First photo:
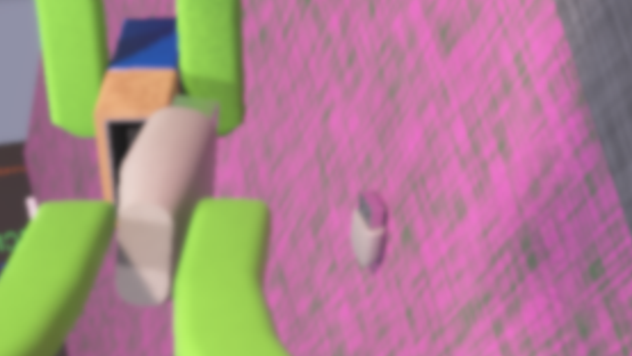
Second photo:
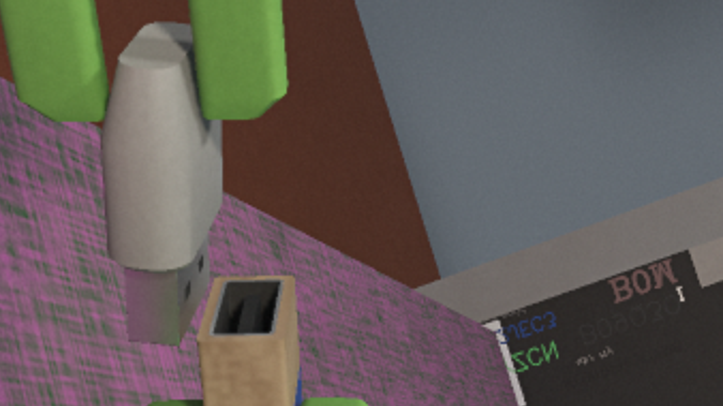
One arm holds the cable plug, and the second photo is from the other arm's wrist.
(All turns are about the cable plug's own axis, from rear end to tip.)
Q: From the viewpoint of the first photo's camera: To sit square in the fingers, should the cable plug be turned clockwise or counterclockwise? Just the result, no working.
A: counterclockwise
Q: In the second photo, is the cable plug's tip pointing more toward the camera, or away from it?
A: away
